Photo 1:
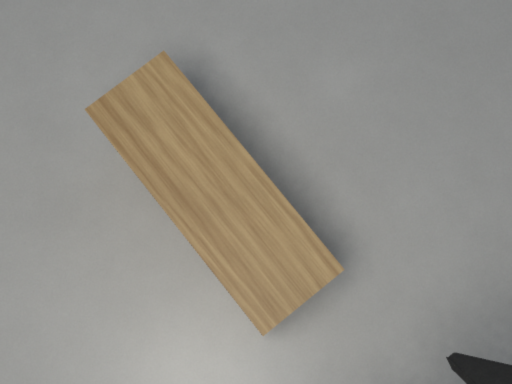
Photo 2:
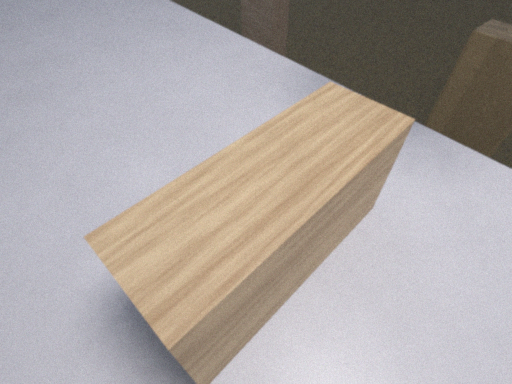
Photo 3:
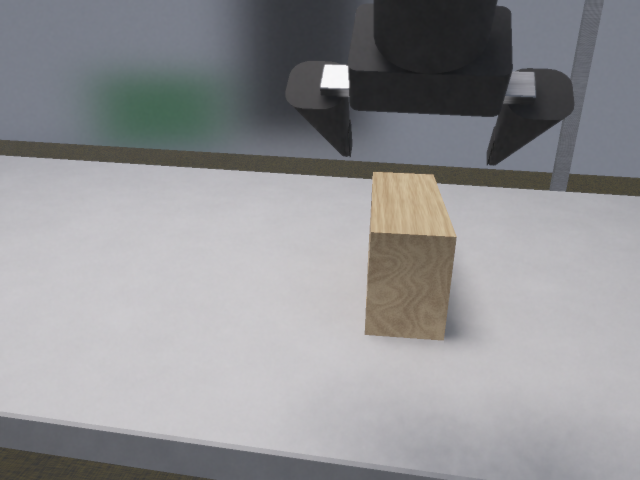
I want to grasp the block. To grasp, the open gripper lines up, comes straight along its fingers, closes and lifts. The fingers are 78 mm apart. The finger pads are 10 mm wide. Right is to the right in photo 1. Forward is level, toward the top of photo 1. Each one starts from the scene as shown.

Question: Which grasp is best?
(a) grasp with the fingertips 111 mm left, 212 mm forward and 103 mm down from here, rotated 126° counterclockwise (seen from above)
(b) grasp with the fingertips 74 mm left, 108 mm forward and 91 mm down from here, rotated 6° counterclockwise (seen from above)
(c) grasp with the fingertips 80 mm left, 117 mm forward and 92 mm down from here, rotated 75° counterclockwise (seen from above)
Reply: (b)

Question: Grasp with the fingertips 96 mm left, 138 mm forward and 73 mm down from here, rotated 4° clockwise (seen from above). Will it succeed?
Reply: Yes

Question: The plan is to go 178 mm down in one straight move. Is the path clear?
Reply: No.
